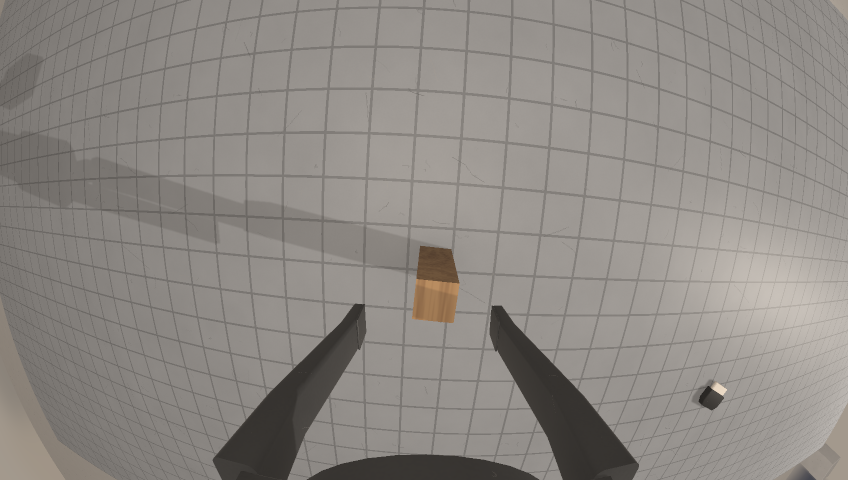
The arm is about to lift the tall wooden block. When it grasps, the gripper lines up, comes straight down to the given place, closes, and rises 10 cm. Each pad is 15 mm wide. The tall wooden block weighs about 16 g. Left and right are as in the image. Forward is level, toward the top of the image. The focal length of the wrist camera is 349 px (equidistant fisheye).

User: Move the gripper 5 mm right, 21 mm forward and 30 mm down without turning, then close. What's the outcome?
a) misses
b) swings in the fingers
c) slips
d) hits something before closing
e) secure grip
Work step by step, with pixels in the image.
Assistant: Open fingertips: (381, 260) and (492, 261)
Their height above the table: 34 mm
Way in: clear.
The fingers overlap it by 31 mm from their tips.
Width at the pads: 20 mm
Once gripped, the pads press on it head-on.
Weight: about 16 g
Center of mass: (434, 279), 9 mm horizontally from the middle of where it's gripped
The pads can hold that.
Answer: e

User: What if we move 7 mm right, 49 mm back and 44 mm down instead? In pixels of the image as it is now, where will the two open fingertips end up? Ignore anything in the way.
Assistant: (392, 356) and (485, 356)

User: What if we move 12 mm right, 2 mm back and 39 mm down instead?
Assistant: (396, 293) and (499, 294)

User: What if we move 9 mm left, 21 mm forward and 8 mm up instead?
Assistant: (341, 283) and (477, 285)

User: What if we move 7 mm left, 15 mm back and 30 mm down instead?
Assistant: (363, 319) and (467, 321)

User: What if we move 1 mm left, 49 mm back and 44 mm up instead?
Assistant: (355, 454) and (491, 456)

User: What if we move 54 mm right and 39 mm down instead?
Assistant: (467, 290) and (564, 289)

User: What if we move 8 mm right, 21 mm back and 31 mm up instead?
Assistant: (374, 392) and (514, 392)

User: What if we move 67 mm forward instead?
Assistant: (359, 179) and (497, 180)
